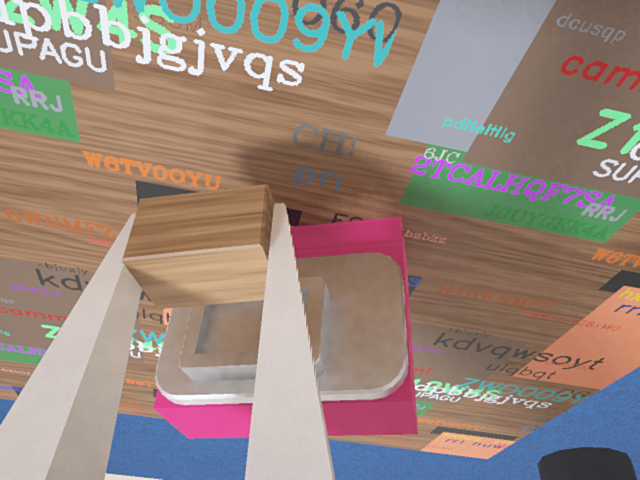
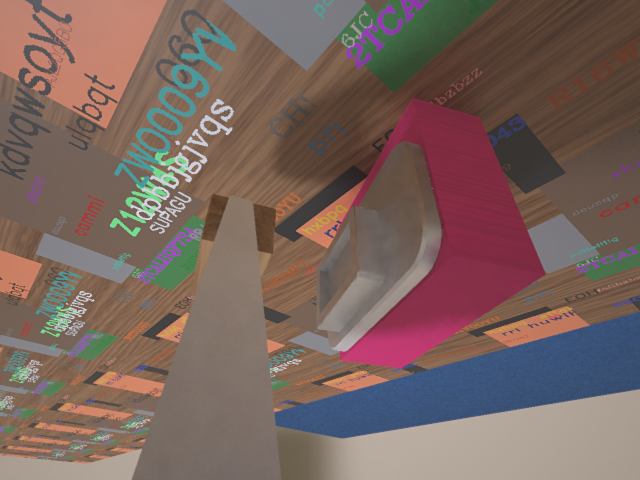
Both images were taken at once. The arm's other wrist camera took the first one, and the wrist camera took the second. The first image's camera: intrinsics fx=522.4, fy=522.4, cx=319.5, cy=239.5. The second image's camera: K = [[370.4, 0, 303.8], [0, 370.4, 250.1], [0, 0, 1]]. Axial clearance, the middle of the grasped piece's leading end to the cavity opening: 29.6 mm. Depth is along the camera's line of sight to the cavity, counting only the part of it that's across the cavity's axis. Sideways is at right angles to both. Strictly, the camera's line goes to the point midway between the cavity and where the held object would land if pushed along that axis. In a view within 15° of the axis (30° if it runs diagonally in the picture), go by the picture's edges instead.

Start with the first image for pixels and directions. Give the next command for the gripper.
Turn the grasped piece 3 degrees clockwise, as seen from its tail end. Shift the grasped piece 1.5 mm away from the viewer. Then push it straight in.
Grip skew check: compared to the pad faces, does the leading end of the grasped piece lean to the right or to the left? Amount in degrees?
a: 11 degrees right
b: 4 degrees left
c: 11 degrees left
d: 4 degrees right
d
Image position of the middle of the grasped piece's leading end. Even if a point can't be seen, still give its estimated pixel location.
(224, 273)
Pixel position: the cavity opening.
(253, 320)
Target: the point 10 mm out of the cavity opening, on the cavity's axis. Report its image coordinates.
(244, 305)
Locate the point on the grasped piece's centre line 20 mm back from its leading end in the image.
(201, 230)
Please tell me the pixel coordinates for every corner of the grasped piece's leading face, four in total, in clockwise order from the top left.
(173, 252), (284, 240), (281, 297), (161, 308)
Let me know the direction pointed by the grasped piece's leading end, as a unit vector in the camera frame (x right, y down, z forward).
[0.16, 0.62, 0.76]
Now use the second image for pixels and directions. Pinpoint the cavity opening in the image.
(333, 270)
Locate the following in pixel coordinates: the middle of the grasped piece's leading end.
(263, 259)
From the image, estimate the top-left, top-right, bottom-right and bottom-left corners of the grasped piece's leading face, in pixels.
(276, 211), (272, 253), (251, 303), (255, 264)
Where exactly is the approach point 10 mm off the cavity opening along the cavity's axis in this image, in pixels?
(310, 266)
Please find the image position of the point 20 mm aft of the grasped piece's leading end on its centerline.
(212, 249)
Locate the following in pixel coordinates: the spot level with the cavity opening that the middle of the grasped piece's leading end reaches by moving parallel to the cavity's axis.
(334, 272)
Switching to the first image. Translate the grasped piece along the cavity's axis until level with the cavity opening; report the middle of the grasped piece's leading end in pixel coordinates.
(254, 323)
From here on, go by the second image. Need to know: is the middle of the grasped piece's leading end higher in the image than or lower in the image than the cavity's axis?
Lower
